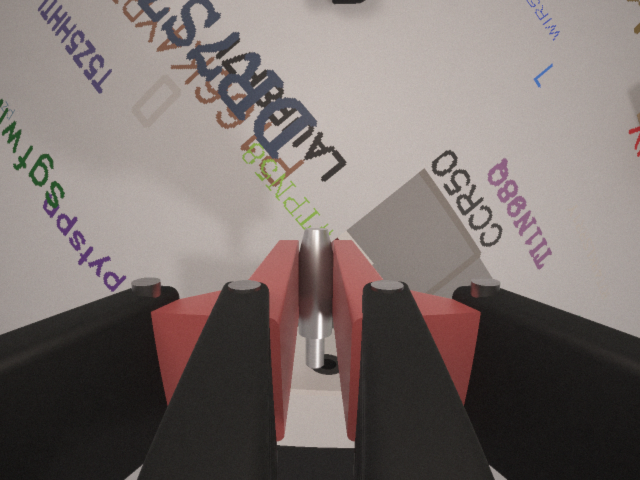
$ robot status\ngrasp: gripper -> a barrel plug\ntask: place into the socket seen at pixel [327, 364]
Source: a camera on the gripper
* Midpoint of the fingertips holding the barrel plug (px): (315, 277)
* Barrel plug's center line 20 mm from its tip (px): (315, 303)
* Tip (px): (314, 366)
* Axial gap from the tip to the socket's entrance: 3.8 mm
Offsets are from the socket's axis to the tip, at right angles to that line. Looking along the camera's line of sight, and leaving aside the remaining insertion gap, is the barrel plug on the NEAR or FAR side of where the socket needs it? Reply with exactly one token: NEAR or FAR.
NEAR
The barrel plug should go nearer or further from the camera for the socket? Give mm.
Further, 6.7 mm.
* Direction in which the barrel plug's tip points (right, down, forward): [-0.01, 0.99, 0.12]
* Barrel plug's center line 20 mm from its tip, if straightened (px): (319, 307)
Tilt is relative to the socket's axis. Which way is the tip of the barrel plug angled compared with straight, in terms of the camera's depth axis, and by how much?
Toward the camera, 9°
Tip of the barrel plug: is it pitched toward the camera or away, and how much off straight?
Toward, 9°
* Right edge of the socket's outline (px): (336, 364)
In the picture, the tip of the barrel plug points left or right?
right
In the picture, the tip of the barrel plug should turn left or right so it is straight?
left
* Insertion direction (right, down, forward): [-0.07, 0.96, 0.27]
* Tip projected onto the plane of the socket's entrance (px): (313, 375)
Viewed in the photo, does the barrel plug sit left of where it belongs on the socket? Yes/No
Yes
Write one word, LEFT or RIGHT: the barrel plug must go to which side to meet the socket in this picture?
RIGHT
